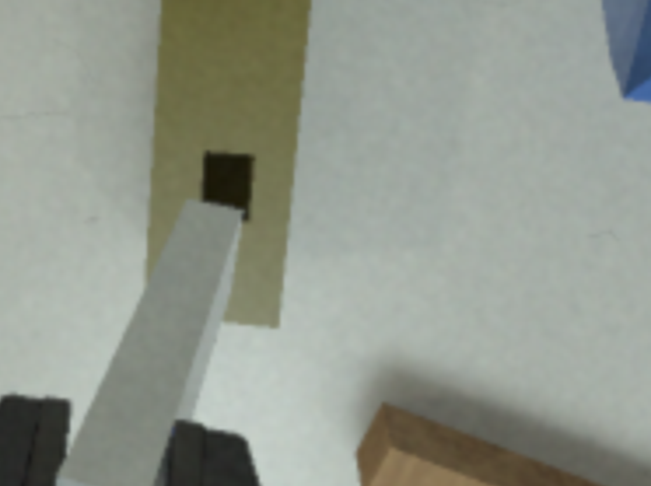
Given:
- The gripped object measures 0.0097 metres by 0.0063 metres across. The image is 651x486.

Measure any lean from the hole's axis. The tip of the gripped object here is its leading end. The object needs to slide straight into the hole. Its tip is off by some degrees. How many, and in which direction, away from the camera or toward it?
9 degrees, away from the camera.
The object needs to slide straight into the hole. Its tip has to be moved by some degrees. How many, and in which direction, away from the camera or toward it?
9 degrees, toward the camera.
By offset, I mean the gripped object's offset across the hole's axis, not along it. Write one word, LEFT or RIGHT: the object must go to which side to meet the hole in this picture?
RIGHT
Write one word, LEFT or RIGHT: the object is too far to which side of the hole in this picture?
LEFT
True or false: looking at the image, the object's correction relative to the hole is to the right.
True
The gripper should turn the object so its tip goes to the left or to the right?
So the tip goes to the left.
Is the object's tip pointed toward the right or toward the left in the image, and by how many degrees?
Toward the right, 7°
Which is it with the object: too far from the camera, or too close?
Too close to the camera, 6.9 mm.
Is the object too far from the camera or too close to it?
Too close to the camera, by 6.9 mm.
